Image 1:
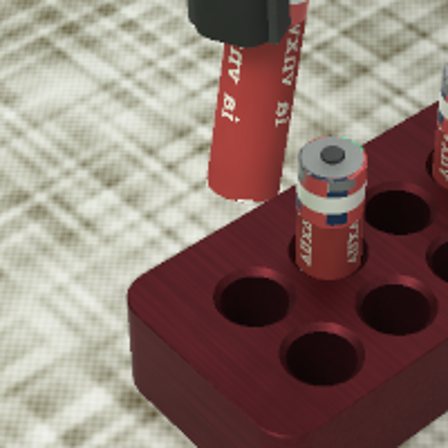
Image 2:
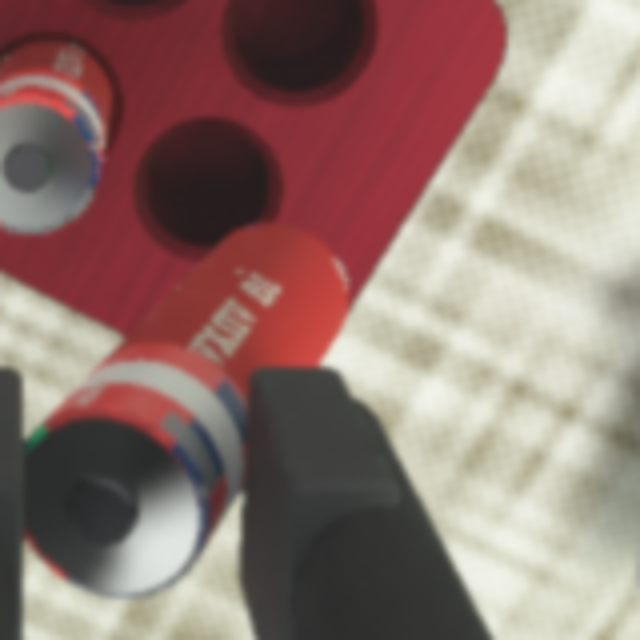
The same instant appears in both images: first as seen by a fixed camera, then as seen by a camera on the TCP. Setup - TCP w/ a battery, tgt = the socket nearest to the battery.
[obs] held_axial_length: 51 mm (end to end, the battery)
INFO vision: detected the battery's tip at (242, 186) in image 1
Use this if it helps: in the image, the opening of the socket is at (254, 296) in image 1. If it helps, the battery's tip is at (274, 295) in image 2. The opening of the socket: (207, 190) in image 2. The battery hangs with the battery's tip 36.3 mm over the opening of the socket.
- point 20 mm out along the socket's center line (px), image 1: (254, 228)
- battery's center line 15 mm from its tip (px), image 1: (252, 116)
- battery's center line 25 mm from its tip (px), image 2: (204, 382)
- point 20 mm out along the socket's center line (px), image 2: (211, 241)
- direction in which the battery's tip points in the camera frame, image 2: [0.37, -0.30, 0.88]
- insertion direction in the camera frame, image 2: [0.09, -0.35, 0.93]
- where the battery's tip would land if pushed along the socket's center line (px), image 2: (256, 193)
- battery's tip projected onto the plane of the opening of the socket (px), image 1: (243, 314)

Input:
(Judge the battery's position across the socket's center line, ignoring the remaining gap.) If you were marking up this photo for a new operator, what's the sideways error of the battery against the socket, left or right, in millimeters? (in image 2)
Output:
Right, 6 mm

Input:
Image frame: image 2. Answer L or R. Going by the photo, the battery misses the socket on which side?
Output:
R

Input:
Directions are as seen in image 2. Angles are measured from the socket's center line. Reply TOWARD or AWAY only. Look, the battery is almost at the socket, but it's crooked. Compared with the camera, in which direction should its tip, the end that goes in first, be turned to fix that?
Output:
TOWARD

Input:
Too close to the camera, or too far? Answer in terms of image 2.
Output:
Too far.

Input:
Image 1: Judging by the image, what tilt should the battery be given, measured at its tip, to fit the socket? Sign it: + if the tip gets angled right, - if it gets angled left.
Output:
7°
